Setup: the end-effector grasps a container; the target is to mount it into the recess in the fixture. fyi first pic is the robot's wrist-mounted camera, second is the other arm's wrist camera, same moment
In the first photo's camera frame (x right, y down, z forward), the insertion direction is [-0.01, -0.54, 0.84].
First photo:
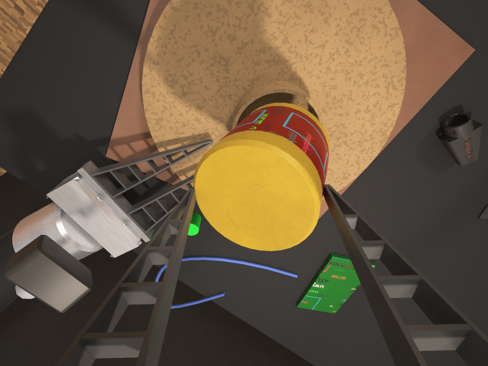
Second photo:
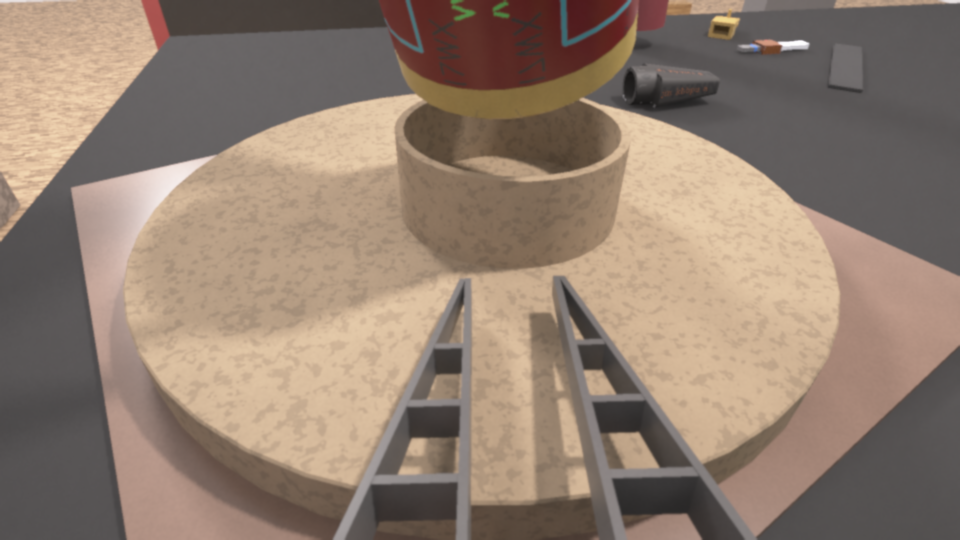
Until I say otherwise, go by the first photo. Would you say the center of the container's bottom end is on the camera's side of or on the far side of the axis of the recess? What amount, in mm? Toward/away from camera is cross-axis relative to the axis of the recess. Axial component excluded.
Camera's side, 0.2 mm
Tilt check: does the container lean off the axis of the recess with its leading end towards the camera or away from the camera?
Away
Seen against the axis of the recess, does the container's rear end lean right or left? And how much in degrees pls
Left, 18.6°
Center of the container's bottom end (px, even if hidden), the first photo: (281, 148)
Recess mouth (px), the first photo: (277, 136)
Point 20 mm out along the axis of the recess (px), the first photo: (280, 147)
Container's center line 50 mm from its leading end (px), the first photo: (261, 185)
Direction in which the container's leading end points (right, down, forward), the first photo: [0.34, -0.50, 0.80]
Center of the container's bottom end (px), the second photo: (515, 46)
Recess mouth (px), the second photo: (511, 125)
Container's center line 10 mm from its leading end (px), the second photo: (511, 12)
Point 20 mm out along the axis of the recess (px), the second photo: (515, 57)
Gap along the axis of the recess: 23.0 mm
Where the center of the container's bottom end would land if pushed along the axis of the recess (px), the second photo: (511, 125)
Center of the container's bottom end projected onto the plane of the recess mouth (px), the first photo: (277, 136)
